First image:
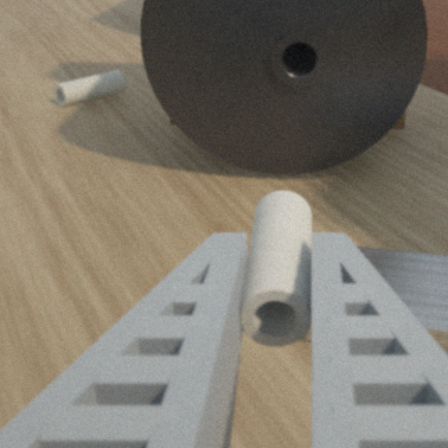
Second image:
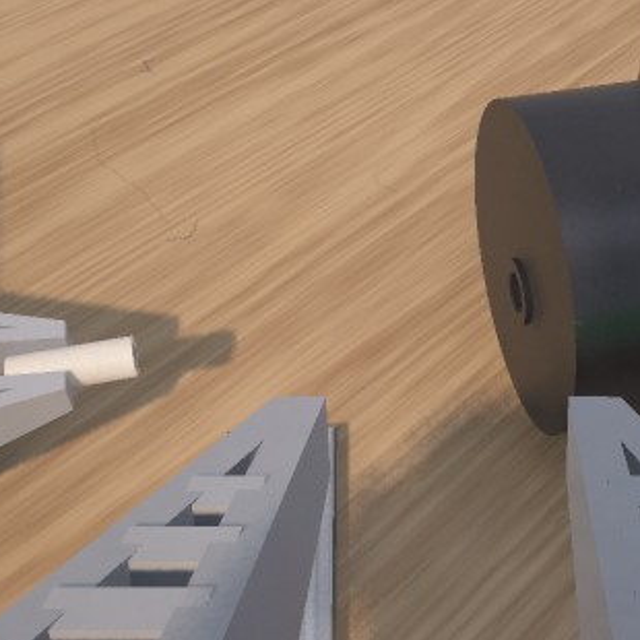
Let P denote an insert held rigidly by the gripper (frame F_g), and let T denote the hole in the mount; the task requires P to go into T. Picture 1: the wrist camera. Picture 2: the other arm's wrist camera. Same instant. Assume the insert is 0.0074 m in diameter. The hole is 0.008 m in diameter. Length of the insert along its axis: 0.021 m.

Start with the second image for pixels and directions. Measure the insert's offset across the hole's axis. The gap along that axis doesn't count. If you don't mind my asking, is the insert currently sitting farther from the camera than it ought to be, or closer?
farther
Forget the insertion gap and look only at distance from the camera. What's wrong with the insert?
Too far from the camera.
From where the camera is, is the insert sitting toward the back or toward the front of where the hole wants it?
back
